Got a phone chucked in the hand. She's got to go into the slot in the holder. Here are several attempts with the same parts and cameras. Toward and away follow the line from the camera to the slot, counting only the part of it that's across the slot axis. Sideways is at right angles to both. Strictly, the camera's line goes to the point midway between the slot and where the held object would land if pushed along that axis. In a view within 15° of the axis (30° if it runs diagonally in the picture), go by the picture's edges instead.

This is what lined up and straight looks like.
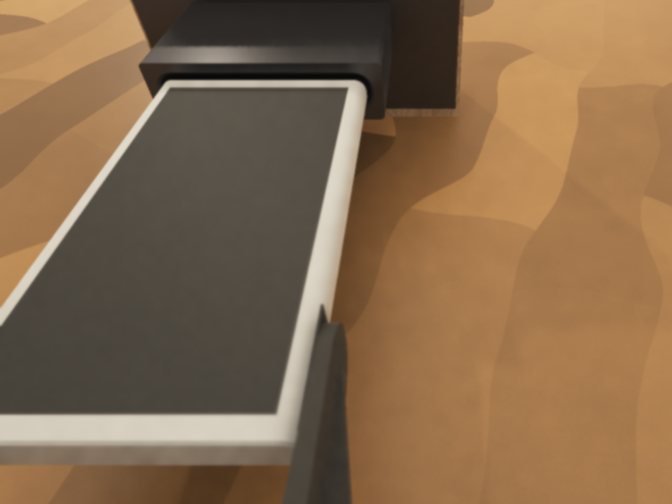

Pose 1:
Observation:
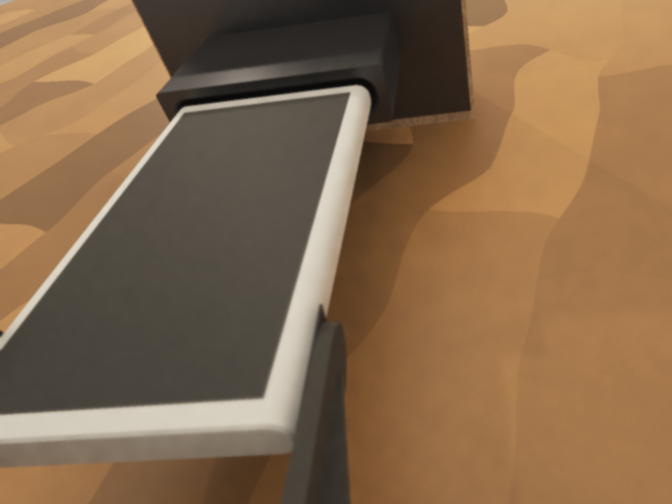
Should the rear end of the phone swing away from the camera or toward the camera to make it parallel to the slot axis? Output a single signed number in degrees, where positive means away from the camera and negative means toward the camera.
0

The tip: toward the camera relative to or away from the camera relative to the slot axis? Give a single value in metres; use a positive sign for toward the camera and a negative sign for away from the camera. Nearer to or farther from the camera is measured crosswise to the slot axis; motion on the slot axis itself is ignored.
0.000

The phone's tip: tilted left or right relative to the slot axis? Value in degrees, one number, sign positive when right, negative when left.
0

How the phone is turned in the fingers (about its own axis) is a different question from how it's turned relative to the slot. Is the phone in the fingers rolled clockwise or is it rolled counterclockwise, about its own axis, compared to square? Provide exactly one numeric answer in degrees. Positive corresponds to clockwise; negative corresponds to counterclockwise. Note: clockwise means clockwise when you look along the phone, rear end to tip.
-8

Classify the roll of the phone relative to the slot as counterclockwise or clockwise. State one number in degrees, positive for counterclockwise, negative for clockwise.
0

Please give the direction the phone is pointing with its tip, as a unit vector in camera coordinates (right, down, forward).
[0.01, -0.67, 0.74]

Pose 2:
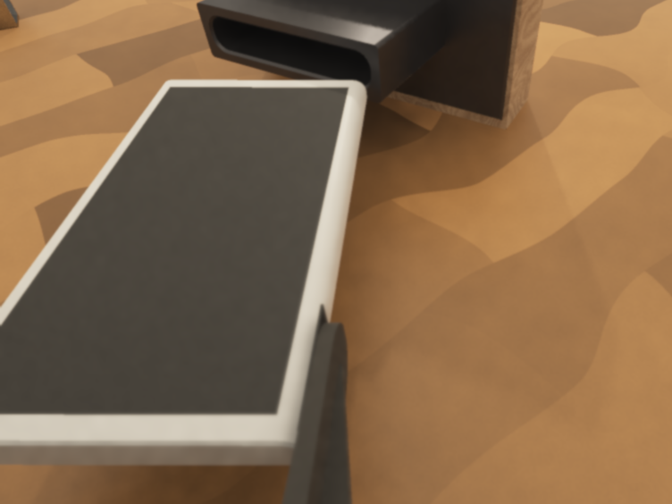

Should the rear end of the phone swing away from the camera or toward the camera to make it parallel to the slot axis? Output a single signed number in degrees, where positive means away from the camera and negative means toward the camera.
23

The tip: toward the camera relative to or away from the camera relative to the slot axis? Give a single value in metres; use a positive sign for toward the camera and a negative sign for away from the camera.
0.003

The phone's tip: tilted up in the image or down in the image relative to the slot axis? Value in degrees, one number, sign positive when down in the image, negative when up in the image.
-15

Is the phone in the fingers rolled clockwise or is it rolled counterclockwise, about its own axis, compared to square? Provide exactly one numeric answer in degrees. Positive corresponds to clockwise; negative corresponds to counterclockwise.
0

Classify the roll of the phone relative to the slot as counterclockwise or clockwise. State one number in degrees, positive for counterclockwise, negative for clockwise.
0

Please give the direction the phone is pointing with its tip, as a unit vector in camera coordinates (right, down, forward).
[0.00, -0.72, 0.70]

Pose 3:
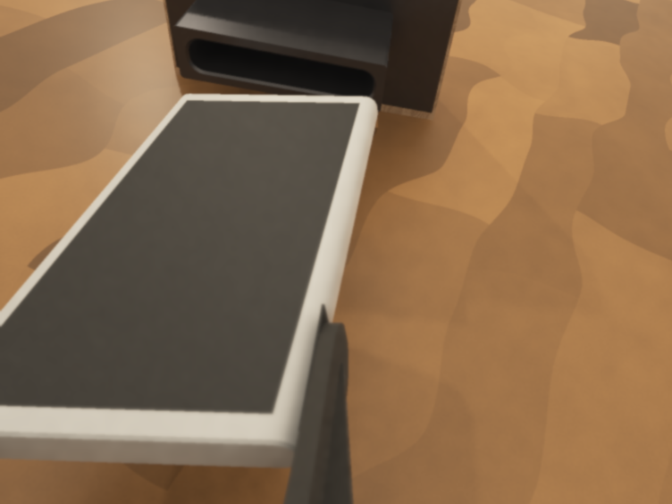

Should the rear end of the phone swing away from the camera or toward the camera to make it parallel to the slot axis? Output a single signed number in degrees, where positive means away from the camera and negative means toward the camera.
2

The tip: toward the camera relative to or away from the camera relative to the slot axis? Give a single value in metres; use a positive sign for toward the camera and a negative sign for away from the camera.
0.004

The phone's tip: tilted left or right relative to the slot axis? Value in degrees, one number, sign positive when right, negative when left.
3

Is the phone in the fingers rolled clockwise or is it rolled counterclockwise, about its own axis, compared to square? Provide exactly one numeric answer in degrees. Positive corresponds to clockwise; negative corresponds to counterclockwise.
0

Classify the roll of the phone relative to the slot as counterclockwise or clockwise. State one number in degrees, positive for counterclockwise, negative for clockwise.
12

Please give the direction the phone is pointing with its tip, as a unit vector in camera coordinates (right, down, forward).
[0.03, -0.68, 0.74]

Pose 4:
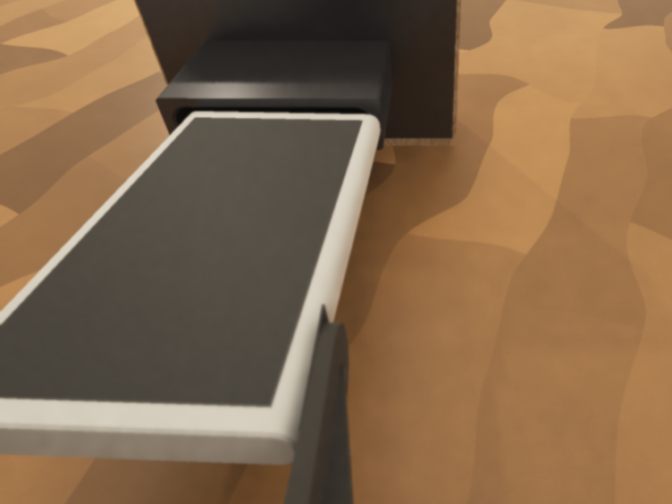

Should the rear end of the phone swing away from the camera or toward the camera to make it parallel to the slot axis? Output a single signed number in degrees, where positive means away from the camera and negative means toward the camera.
4

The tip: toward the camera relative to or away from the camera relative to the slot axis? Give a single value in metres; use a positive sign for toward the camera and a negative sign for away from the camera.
0.005

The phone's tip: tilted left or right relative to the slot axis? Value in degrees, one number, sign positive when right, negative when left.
4

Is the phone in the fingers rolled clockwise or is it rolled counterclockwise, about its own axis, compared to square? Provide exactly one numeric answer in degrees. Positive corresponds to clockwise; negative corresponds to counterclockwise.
0

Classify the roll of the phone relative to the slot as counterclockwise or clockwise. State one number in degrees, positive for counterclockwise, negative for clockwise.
0

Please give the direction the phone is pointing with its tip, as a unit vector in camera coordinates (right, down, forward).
[0.04, -0.62, 0.78]

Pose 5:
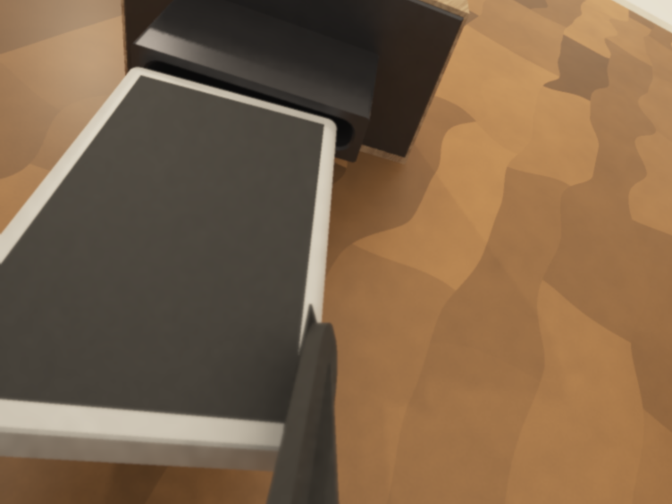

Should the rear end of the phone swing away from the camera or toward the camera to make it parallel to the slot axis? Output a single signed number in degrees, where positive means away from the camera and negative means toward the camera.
5

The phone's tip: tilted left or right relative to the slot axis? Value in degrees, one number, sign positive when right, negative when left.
-3

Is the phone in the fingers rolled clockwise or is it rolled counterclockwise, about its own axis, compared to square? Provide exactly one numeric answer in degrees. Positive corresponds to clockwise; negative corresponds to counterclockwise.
21

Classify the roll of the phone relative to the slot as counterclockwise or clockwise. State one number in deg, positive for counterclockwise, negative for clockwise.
0

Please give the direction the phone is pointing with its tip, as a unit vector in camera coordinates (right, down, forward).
[-0.09, -0.68, 0.73]

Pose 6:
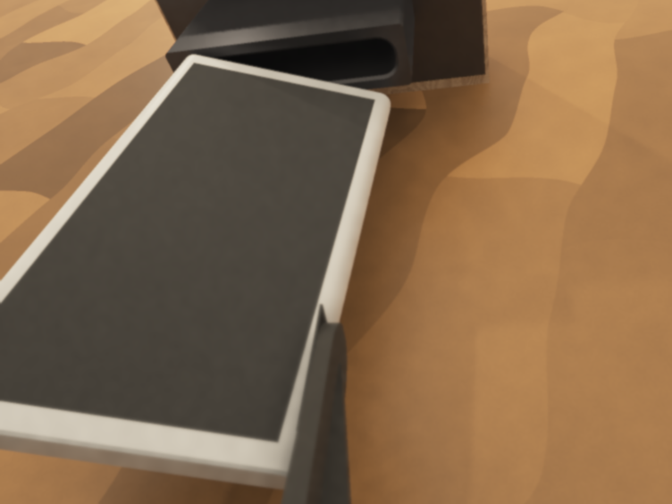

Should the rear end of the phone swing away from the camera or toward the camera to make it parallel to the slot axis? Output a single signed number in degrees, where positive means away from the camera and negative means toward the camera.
-4

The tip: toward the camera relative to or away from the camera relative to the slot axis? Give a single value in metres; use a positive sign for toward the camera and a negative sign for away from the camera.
-0.004

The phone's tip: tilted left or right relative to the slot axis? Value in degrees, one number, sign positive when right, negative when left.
3

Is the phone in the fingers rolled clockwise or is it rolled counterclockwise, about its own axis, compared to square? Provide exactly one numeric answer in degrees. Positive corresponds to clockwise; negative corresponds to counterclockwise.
10

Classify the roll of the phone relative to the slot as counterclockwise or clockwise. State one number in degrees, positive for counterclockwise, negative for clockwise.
-18

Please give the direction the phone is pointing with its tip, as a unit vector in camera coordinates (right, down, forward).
[0.08, -0.73, 0.67]
